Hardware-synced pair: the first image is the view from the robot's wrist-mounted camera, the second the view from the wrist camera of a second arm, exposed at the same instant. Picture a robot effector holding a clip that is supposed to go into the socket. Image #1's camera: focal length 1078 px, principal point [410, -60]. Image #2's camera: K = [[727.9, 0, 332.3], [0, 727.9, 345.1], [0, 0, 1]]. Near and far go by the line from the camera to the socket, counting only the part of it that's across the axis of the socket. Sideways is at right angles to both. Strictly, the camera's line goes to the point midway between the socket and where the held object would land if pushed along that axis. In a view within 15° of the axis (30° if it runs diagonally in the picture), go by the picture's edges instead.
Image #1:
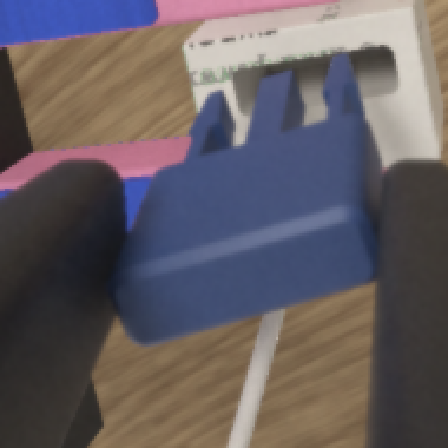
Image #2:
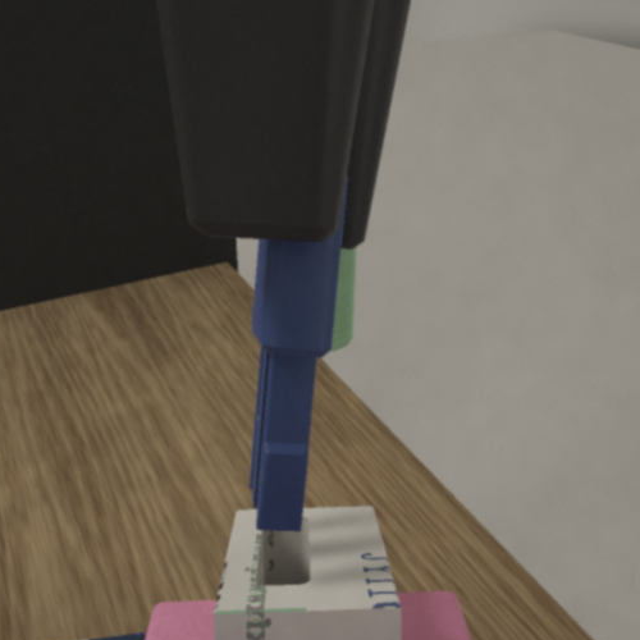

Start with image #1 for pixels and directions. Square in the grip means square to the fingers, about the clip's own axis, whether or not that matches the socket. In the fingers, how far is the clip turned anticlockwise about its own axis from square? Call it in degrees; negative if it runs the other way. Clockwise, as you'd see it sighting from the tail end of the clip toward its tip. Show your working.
Across its tip, its midline runs from [214, 112] to [353, 70]
Square in the fingers, that would run from [210, 92] to [357, 90]
So it's rolled about 17° anticlockwise
So: 17

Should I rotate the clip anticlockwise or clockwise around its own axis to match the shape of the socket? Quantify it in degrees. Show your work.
Across its tip, its midline runs from [214, 112] to [353, 70]
Matched to the socket, that would run from [212, 104] to [355, 78]
So it's rolled about 7° anticlockwise
So: 7 deg clockwise

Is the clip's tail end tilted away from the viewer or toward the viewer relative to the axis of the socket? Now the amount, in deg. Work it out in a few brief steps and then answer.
If it were straight, the clip would be seen about 20° from end-on
It's seen about 24° from end-on
Its tail end leans 24 - 20 = 4° away from the viewer, so its tip points toward the viewer
So: 4 deg away

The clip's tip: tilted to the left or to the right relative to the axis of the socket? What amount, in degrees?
6 deg left

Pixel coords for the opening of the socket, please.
[315, 81]

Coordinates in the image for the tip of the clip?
[283, 91]

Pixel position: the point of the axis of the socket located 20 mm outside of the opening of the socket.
[294, 130]

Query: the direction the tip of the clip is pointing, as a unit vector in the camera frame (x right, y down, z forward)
[-0.03, -0.27, 0.96]

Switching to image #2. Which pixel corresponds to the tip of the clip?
[272, 506]

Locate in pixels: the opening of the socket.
[284, 547]

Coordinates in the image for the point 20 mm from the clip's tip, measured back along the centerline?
[285, 361]

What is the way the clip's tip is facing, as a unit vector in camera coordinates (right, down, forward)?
[-0.09, 0.99, 0.09]

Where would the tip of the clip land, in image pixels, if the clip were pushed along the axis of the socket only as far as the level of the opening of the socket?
[274, 556]

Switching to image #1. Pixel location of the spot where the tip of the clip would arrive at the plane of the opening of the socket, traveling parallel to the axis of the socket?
[292, 75]

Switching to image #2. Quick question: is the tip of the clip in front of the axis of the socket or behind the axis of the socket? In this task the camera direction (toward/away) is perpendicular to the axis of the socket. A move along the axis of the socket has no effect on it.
In front

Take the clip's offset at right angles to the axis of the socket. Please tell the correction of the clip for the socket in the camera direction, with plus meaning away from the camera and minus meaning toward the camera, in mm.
+3.0 mm
